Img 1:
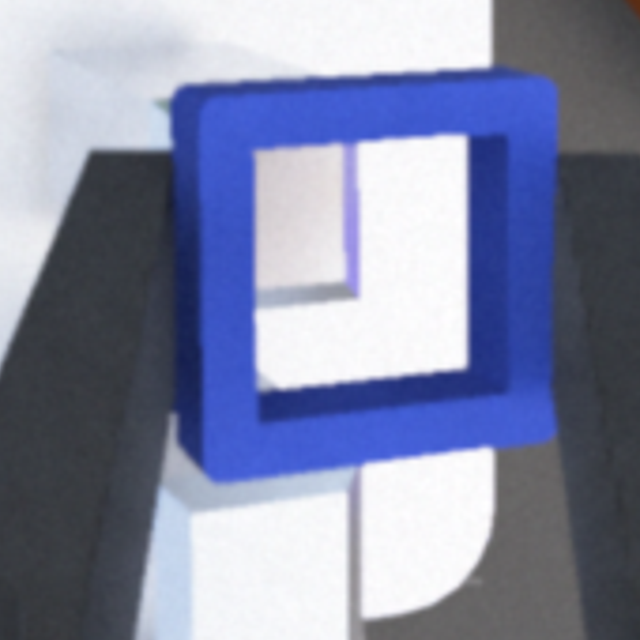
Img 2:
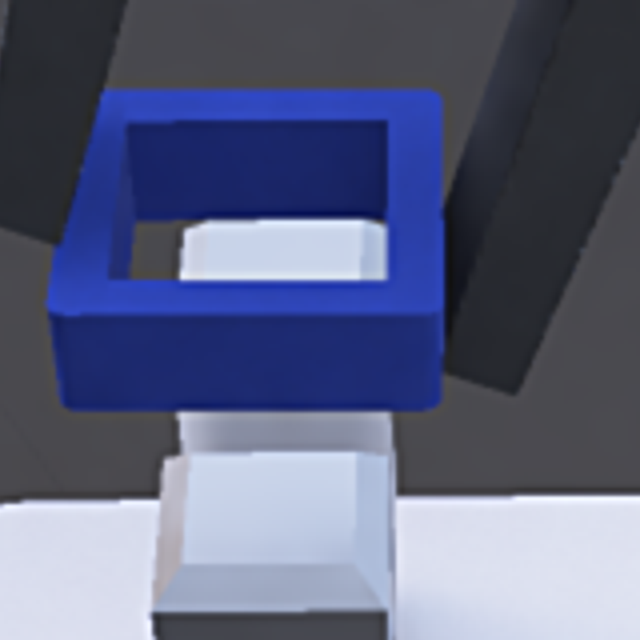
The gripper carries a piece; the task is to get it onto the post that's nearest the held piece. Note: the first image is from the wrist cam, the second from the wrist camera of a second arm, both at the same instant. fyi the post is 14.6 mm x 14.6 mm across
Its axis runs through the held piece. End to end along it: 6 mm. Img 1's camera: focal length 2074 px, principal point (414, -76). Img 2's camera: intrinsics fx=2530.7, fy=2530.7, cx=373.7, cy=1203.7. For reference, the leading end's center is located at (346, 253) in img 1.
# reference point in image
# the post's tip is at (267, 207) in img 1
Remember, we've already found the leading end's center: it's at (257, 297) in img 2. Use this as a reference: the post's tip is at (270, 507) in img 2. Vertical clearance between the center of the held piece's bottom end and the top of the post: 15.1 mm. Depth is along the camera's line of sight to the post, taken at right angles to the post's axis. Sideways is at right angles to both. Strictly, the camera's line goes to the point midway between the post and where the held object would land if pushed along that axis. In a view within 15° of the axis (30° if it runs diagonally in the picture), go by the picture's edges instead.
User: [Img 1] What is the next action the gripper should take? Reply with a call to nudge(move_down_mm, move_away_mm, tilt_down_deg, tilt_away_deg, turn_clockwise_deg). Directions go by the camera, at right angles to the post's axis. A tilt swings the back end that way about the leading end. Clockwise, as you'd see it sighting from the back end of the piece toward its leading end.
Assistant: nudge(0.0, 0.0, 0, 1, 0)
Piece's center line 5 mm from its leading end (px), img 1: (376, 270)
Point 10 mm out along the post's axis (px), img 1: (318, 236)
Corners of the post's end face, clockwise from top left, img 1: (187, 132), (342, 121), (343, 280), (189, 295)
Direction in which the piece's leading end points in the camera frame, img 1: [-0.37, -0.05, 0.93]
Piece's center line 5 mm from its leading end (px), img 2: (253, 220)
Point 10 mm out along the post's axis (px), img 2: (261, 372)
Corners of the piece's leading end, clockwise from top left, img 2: (87, 190), (440, 189), (442, 414), (58, 415)
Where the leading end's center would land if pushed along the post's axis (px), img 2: (271, 507)
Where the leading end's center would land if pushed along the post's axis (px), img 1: (266, 207)
